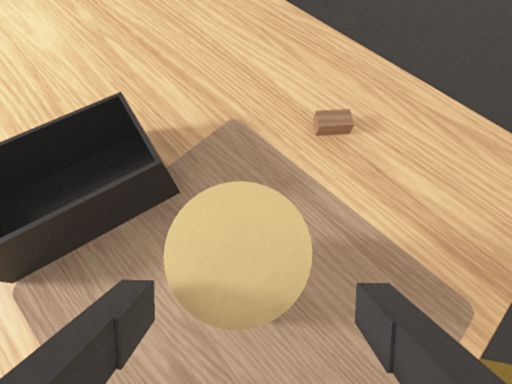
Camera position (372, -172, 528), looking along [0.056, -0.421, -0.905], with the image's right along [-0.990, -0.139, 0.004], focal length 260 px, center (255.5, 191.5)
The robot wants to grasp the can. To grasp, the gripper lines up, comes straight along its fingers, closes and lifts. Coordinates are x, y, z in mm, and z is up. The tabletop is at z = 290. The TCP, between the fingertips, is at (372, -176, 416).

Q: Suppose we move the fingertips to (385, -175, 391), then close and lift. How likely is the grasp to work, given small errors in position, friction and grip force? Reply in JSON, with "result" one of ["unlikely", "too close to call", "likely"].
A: {"result": "too close to call"}

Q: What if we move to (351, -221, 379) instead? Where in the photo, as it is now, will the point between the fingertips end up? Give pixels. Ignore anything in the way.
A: (301, 229)

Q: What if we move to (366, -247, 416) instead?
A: (286, 154)

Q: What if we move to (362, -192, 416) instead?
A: (283, 265)
